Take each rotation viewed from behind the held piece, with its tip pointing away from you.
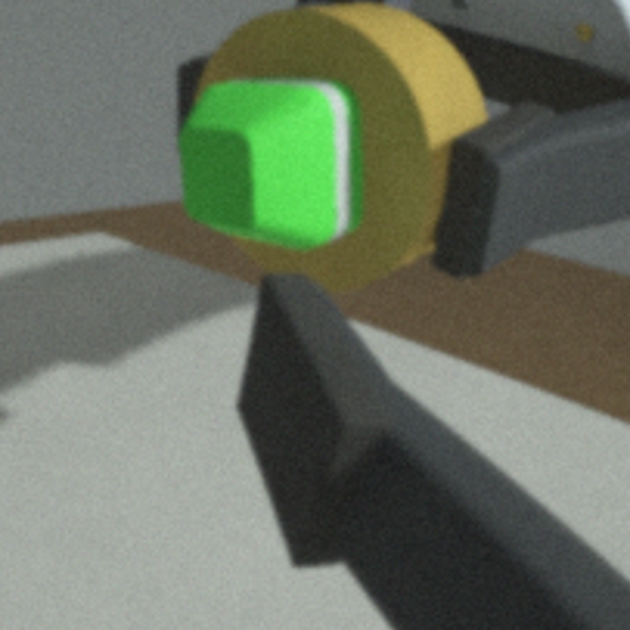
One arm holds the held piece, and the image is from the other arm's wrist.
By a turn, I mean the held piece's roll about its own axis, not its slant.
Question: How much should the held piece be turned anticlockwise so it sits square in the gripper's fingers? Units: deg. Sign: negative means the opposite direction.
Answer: 11.1

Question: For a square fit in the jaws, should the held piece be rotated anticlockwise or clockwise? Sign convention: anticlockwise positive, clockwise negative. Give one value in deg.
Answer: 11.1

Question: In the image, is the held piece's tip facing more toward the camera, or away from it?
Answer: Toward
